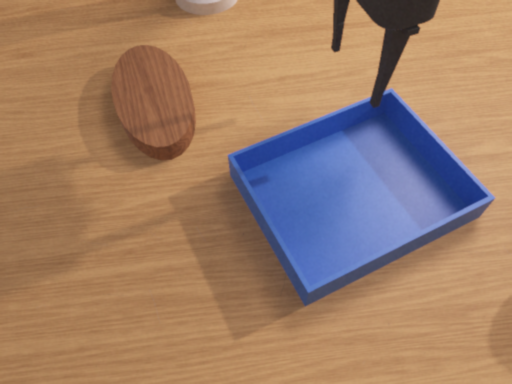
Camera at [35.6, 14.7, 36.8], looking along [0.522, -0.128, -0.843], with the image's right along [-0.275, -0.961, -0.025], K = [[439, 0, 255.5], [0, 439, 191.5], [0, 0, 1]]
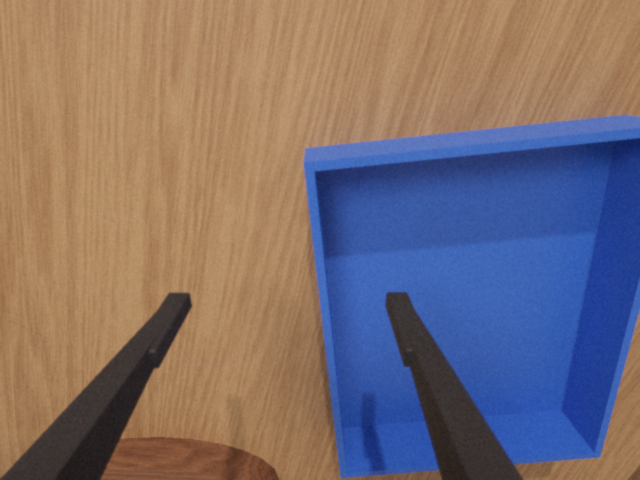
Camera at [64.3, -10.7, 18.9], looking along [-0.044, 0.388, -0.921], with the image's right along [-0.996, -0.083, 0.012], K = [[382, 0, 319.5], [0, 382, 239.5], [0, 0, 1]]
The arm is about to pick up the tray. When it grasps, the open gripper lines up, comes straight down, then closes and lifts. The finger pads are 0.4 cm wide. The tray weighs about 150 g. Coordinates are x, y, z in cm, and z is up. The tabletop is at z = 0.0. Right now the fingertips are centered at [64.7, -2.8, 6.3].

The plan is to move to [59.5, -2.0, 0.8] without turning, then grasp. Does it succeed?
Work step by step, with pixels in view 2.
Open fingertips: [322, 263] and [462, 263]
Their height above the table: 0.8 cm
Way in: a finger hits the tray at [318, 294].
Answer: No

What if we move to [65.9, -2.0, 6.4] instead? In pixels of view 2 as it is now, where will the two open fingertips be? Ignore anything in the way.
[160, 315] and [351, 315]

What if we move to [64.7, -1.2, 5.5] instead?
[199, 322] and [376, 321]
